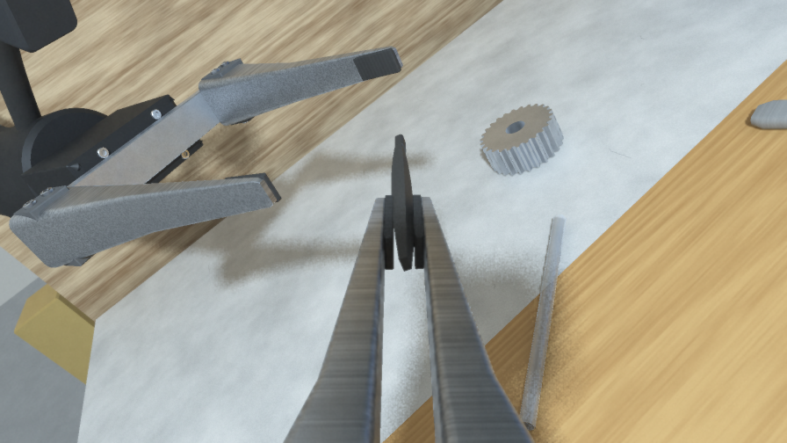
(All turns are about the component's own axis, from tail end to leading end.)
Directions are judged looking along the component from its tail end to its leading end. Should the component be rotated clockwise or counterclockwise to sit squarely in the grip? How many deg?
19° clockwise
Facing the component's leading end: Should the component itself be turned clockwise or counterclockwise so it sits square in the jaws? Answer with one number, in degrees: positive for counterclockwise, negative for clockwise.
19
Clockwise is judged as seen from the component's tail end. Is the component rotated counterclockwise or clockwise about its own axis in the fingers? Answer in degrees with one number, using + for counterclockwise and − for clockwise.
19
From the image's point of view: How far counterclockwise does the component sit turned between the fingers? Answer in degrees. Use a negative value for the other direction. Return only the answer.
19
